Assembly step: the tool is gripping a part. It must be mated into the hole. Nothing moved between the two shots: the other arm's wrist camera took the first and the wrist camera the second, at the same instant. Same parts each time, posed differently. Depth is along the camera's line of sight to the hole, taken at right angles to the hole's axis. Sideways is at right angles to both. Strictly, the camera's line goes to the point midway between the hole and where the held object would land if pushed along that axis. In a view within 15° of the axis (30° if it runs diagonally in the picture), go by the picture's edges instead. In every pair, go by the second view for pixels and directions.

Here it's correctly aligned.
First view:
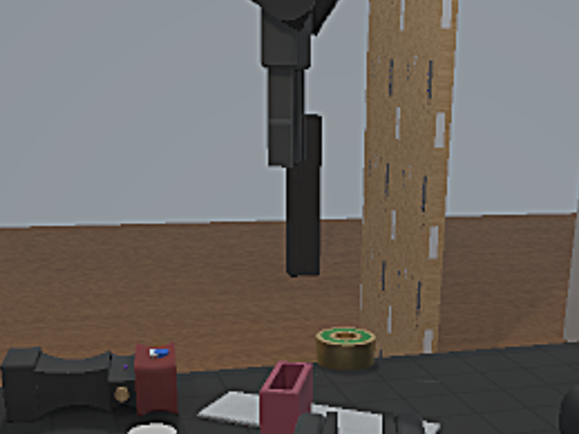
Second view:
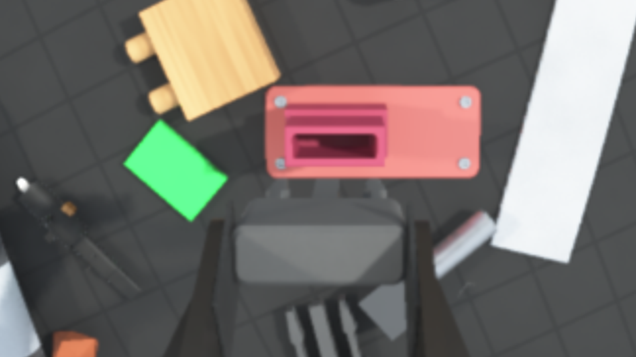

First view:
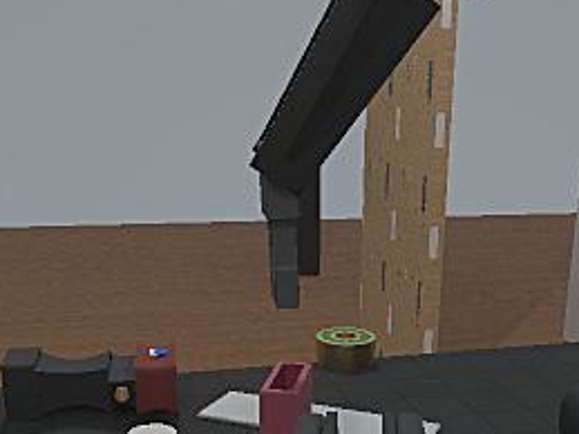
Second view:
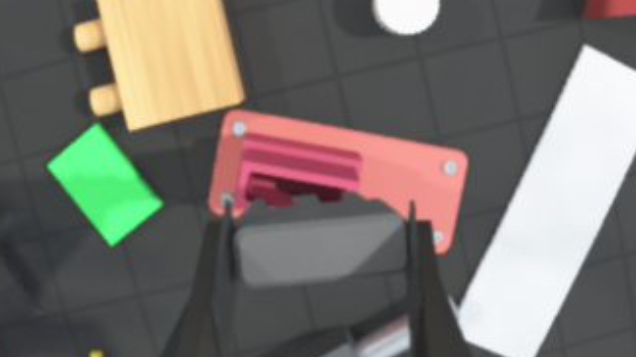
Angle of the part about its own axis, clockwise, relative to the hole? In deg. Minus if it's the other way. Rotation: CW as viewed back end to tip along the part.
-15
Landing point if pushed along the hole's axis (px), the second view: (305, 192)
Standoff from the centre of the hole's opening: 24.5 mm

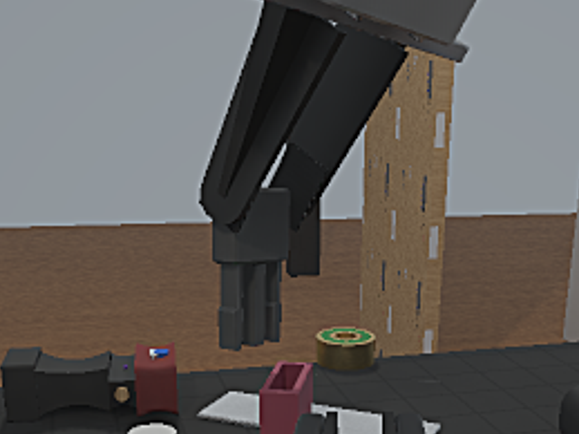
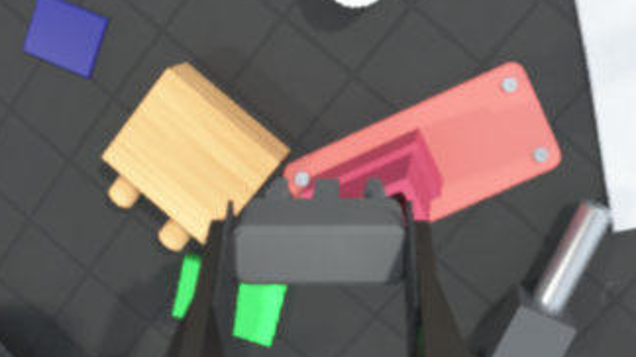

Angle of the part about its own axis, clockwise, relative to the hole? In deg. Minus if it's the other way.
+26
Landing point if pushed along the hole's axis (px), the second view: (334, 182)
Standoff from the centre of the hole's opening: 10.3 mm

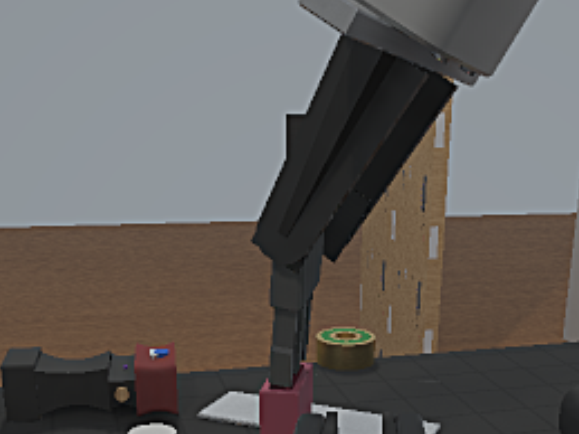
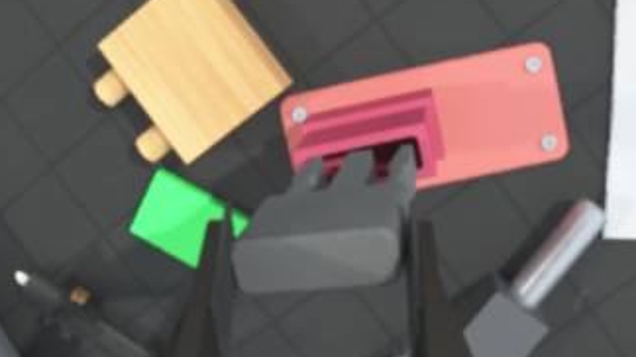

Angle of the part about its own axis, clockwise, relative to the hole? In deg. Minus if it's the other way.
+4
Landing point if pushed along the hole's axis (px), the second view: (364, 164)
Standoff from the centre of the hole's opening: 2.1 mm

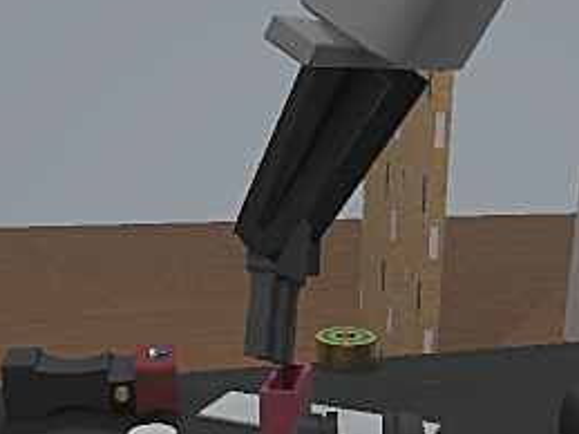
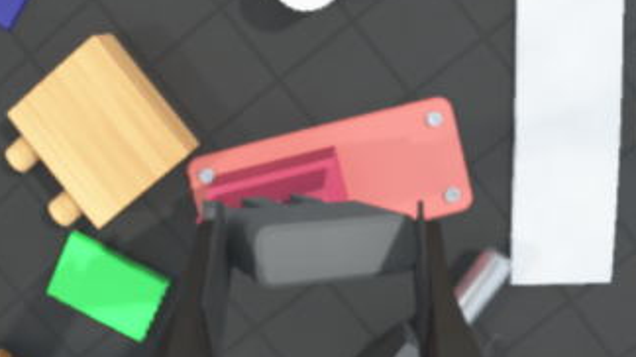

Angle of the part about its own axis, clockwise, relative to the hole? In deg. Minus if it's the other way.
+14
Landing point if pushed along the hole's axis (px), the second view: (254, 207)
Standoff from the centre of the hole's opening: 5.6 mm

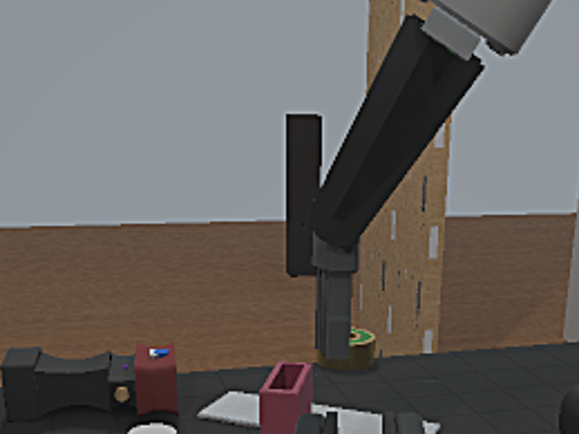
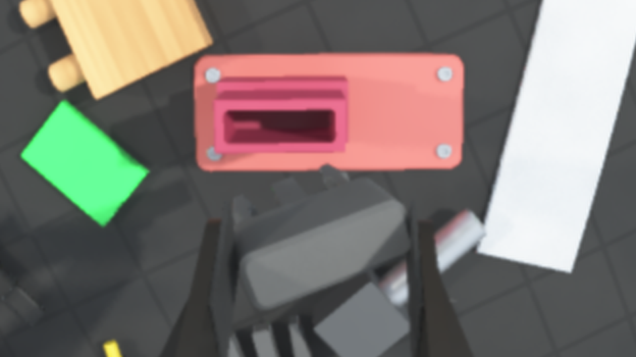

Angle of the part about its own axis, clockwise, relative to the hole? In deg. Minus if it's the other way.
-18
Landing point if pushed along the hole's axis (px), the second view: (287, 188)
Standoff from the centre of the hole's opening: 8.2 mm
